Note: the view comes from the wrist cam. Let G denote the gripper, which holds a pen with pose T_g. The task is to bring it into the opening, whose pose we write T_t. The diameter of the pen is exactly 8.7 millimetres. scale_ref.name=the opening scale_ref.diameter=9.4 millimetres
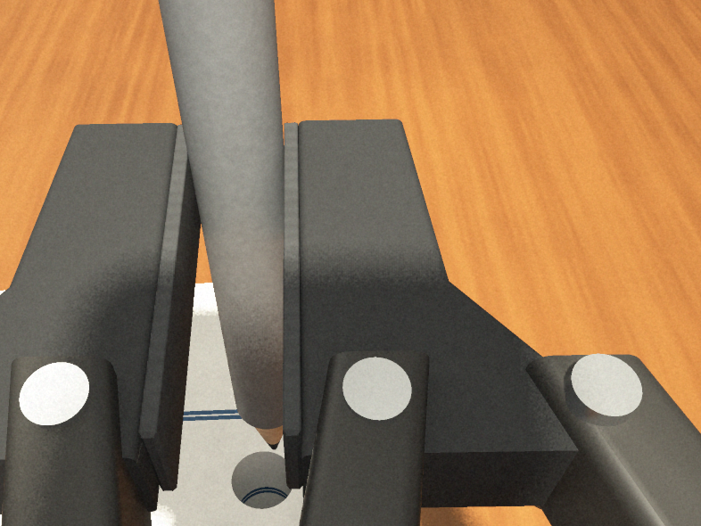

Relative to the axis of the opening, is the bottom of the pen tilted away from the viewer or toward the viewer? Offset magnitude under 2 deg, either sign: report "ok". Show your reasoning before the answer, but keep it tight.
If it were straight, the pen would be seen about 32° from end-on
It's seen about 26° from end-on
Its tail end leans 32 - 26 = 6° toward the viewer, so its bottom points away from the viewer
=> away
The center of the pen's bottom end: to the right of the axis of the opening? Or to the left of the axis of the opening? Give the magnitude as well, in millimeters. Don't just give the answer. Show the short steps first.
Bottom at (274, 447), opening at (262, 479)
Gap along the axis ≈ 5.9 mm
Pushed straight in, it lands at (275, 468)
Its miss has a component of 13.7 px to the right
Scale that way ≈ 6.61 px/mm
Offset = 13.7 / 6.61 = 2.1 mm
=> 2.1 mm right
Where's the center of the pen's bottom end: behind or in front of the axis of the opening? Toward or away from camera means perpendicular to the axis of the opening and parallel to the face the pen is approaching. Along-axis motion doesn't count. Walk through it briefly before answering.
Bottom at (274, 447), opening at (262, 479)
Gap along the axis ≈ 5.9 mm
Pushed straight in, it lands at (275, 468)
Its miss has a component of 9.6 px away from the viewer
Scale that way ≈ 6.02 px/mm
Offset = 9.6 / 6.02 = 1.6 mm
=> behind
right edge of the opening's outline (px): (293, 476)
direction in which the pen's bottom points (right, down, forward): [0.03, 0.67, 0.74]
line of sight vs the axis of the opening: 30 deg
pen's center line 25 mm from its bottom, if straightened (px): (266, 338)
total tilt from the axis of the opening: 6 deg
